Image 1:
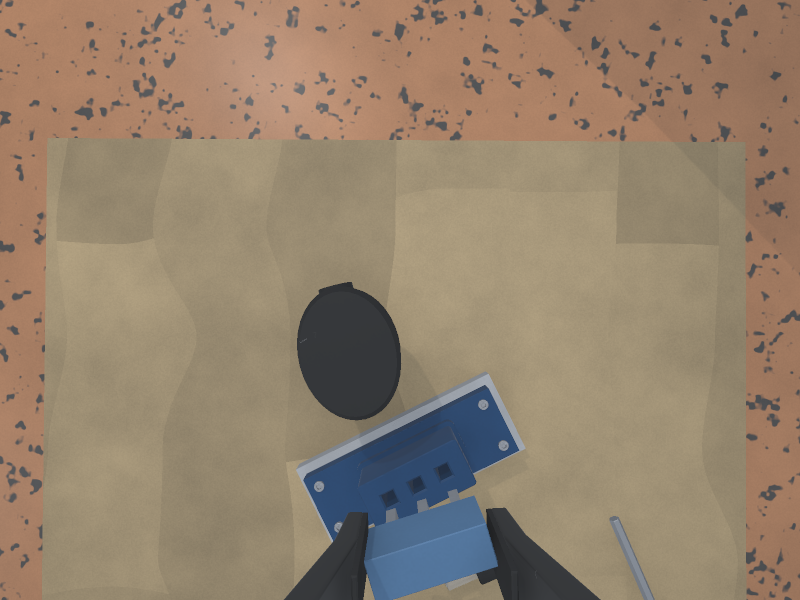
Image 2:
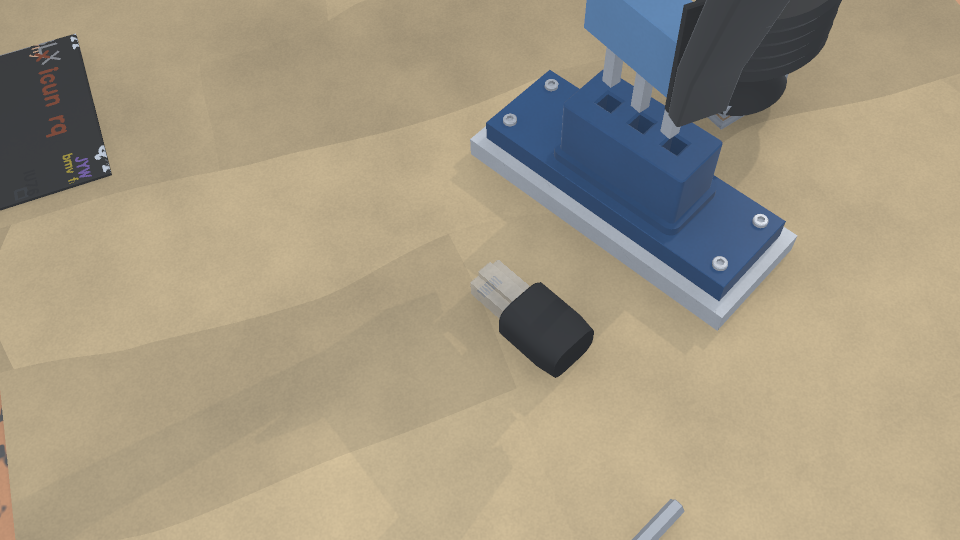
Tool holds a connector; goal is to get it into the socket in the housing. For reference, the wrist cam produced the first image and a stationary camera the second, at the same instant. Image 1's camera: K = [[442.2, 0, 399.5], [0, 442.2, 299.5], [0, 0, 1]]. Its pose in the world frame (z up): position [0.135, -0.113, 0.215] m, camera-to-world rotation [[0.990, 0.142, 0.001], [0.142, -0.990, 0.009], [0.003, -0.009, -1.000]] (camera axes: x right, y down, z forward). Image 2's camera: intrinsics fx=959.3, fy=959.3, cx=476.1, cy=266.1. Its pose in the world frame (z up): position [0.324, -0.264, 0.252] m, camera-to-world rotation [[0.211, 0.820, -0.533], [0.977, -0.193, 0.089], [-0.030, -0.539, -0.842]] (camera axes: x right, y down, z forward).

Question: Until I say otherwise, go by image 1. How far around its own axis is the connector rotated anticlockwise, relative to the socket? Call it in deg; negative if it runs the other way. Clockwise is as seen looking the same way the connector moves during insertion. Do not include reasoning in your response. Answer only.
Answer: -9
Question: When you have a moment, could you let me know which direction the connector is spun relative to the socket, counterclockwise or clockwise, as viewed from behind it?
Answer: Clockwise
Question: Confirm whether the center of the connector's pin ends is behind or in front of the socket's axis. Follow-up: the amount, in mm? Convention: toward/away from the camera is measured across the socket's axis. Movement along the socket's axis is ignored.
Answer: behind, 3 mm
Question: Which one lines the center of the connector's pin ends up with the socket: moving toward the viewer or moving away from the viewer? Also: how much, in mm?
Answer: toward, 3 mm
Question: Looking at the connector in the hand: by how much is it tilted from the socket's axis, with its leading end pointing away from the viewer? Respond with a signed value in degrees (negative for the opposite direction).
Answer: 0
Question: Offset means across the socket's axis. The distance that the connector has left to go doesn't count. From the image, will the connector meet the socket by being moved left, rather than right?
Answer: Yes
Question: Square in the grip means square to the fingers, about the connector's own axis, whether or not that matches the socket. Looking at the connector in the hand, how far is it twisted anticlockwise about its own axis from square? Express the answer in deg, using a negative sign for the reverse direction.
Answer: 15
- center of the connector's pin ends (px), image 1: x=422, y=504
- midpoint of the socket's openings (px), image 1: x=416, y=486
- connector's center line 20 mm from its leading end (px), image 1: x=426, y=531
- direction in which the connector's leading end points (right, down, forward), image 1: [-0.01, 0.01, 1.00]
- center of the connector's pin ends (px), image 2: x=639, y=106
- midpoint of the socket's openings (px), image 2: x=641, y=122
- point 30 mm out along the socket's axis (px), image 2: x=654, y=46
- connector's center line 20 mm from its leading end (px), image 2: x=649, y=54
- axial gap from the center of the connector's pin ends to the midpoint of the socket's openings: 10 mm
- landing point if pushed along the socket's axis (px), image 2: x=635, y=129
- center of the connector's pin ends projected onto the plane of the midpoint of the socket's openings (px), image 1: x=421, y=493
